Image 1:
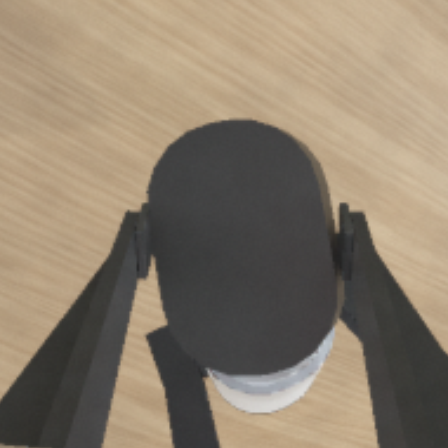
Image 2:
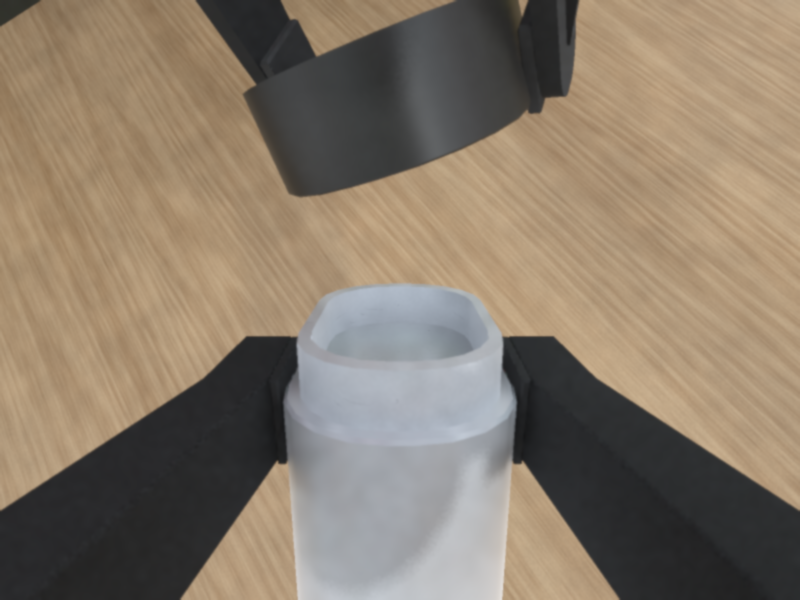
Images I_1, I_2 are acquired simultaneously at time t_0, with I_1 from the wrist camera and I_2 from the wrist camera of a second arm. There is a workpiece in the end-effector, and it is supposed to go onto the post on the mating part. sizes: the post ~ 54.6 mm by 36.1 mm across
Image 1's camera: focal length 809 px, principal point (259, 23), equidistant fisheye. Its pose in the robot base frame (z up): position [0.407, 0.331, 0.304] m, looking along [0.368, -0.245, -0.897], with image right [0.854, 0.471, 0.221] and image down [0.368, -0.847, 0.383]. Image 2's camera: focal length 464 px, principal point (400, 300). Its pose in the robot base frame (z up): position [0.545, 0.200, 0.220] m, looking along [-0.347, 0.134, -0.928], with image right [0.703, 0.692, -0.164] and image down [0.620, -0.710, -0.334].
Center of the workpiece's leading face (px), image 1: (254, 244)
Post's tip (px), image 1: (247, 289)
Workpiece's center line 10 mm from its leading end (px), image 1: (245, 247)
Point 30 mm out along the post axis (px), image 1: (245, 264)
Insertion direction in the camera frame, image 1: [0.00, 0.52, 0.85]
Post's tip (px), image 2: (399, 314)
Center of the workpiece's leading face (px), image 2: (419, 133)
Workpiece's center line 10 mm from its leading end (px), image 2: (401, 76)
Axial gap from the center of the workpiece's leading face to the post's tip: 0.0346 m
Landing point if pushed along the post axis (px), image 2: (417, 311)
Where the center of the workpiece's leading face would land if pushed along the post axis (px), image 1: (255, 277)

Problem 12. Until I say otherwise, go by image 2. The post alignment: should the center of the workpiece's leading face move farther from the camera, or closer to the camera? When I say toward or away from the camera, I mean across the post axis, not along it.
Closer

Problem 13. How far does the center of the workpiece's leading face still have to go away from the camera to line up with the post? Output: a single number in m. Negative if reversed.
-0.0025

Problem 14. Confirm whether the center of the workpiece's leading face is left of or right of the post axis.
Right

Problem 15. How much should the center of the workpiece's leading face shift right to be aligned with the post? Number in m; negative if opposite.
-0.0036

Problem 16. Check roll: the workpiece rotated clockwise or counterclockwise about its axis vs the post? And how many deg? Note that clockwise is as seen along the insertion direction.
19.2° clockwise

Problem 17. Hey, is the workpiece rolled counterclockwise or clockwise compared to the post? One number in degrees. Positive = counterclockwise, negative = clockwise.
-19.2

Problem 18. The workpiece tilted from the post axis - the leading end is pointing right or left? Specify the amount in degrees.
19.2° right

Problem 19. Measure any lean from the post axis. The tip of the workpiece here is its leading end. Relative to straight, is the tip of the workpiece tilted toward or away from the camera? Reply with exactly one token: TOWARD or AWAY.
AWAY

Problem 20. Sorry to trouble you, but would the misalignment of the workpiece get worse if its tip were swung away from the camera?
Yes

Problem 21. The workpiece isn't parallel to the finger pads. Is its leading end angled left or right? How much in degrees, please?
12.2° right

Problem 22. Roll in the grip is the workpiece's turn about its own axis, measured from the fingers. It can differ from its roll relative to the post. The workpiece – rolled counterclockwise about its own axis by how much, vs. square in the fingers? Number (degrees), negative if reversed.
9.9
